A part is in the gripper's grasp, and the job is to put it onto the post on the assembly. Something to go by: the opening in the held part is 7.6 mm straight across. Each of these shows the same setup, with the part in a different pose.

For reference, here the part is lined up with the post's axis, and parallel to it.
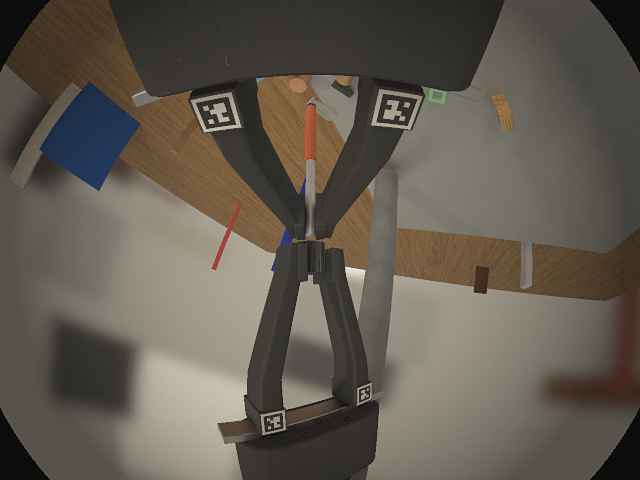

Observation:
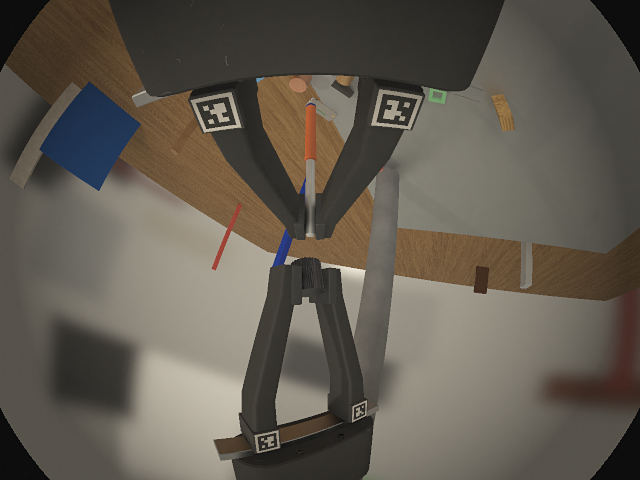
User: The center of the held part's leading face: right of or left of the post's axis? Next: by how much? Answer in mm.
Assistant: 3 mm left
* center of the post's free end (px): (310, 236)
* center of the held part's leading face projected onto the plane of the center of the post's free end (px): (305, 235)
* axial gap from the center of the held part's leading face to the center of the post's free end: 20 mm

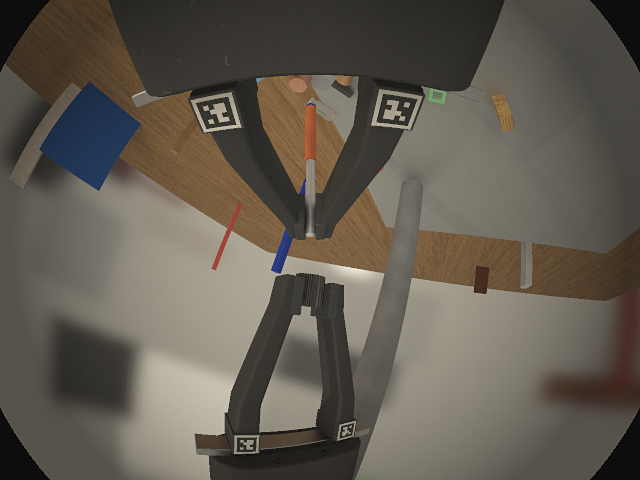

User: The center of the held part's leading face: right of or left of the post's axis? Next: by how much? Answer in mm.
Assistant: 0 mm
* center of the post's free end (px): (310, 236)
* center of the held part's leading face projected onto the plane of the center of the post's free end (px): (310, 236)
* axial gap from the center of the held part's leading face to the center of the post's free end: 28 mm

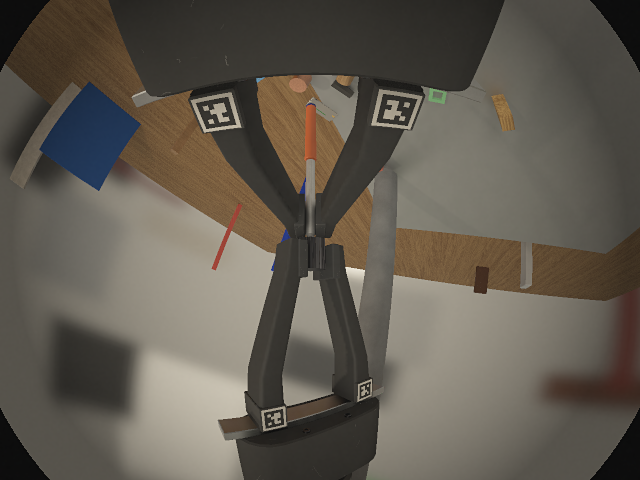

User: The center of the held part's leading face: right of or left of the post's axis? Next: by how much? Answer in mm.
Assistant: 0 mm
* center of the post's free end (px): (310, 236)
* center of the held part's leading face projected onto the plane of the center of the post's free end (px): (310, 236)
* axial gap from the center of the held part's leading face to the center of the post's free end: 3 mm

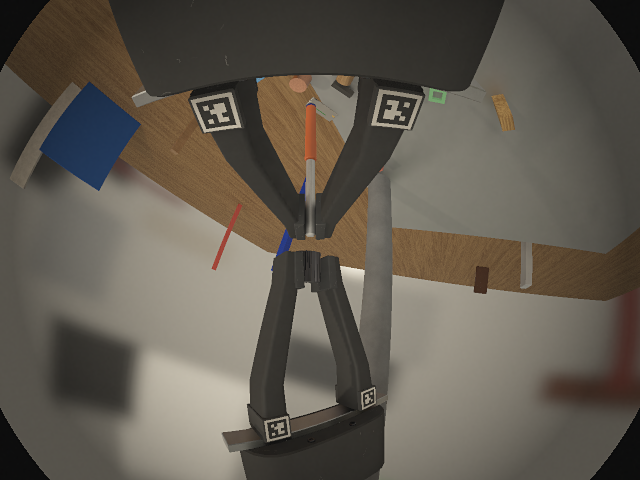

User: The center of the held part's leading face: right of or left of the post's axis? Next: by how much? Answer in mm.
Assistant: 3 mm left
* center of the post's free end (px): (310, 236)
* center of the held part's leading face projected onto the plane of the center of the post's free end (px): (306, 238)
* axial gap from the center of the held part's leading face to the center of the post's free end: 11 mm
